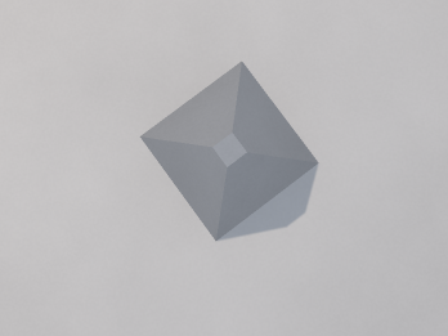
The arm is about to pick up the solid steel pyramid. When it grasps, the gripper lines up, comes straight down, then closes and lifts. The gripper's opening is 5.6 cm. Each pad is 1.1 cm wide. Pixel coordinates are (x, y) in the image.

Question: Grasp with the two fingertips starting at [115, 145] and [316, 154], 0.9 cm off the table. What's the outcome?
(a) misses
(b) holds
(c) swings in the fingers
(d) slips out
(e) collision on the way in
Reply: d
